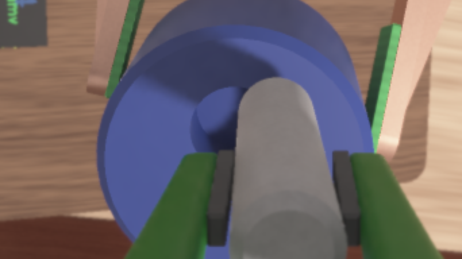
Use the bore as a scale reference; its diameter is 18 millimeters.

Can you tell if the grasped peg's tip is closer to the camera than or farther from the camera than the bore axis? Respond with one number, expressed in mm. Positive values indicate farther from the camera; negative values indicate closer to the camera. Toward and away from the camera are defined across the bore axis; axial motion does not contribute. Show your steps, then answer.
Tip at (275, 111), bore at (235, 130)
Gap along the axis ≈ 5.9 mm
Pushed straight in, it lands at (276, 100)
Its miss has a component of 32.9 px closer to the camera
Scale that way ≈ 4.85 px/mm
Offset = 32.9 / 4.85 = 6.8 mm
=> -6.8

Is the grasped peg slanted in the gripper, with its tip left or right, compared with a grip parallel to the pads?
Left

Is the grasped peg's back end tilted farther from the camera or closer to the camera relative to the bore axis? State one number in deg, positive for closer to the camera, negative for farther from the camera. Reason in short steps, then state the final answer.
If it were straight, the grasped peg would be seen about 21° from end-on
It's seen about 16° from end-on
Its back end leans 21 - 16 = 5° closer to the camera, so its tip points farther from the camera
=> 5

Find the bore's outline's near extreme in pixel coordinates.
(239, 87)

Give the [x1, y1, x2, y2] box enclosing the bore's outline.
[190, 86, 281, 172]

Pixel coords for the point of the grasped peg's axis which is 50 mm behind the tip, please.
(286, 224)

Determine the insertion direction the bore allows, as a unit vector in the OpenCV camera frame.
[0.00, -0.18, 0.98]

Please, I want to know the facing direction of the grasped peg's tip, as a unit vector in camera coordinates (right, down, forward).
[-0.04, -0.10, 0.99]

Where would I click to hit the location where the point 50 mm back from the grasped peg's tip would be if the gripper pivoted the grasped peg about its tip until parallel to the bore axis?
(272, 255)

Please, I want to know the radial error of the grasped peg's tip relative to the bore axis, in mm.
10.0 mm

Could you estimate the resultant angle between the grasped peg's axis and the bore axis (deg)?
5°
